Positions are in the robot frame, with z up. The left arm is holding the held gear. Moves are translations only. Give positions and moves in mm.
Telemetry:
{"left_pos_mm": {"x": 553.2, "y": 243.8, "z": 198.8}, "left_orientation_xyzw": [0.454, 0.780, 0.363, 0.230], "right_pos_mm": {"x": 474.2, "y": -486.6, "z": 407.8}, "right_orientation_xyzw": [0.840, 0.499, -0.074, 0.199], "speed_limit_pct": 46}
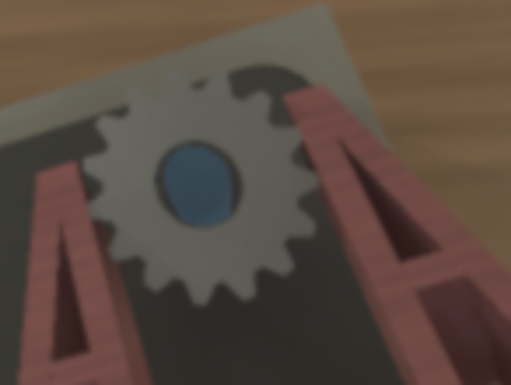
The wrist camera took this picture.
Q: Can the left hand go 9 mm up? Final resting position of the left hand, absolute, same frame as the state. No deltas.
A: {"x": 553.2, "y": 243.8, "z": 207.8}
